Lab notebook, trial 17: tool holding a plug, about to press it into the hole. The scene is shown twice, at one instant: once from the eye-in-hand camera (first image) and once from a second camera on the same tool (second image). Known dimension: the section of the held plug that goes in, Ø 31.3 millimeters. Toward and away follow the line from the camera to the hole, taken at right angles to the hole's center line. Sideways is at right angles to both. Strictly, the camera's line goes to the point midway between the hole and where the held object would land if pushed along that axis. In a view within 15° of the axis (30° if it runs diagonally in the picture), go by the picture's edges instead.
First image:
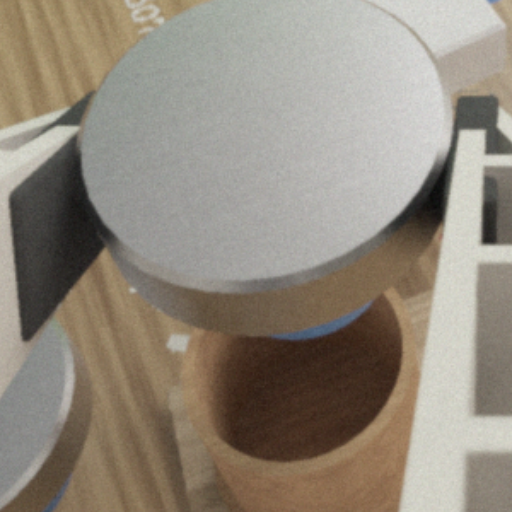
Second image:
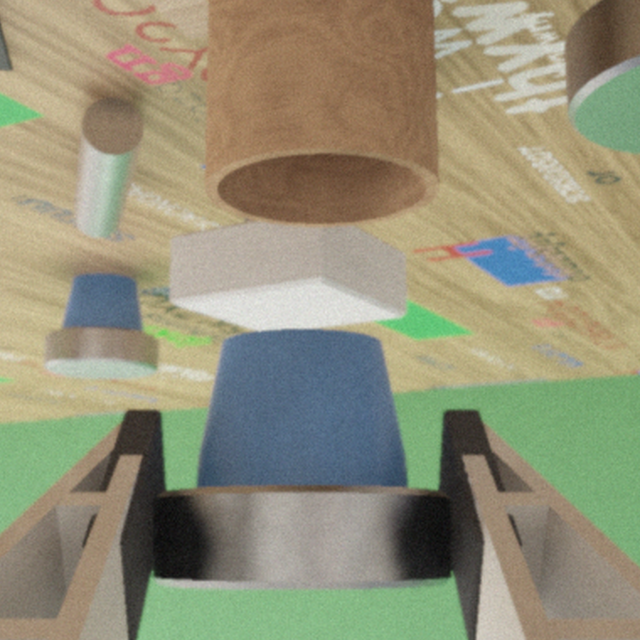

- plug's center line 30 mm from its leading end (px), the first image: (275, 144)
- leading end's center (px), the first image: (306, 257)
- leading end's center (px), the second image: (302, 344)
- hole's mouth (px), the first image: (300, 356)
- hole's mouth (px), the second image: (321, 192)
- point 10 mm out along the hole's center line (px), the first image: (291, 329)
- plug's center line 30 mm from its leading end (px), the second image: (302, 542)
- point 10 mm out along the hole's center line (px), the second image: (322, 254)
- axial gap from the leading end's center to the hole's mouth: 23 mm
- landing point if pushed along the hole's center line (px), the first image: (323, 323)
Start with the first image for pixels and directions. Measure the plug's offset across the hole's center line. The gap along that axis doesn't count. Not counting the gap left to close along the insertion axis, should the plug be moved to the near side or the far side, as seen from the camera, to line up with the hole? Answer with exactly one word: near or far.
near
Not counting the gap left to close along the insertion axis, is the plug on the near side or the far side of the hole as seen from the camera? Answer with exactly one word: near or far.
far
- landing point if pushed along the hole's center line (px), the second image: (302, 203)
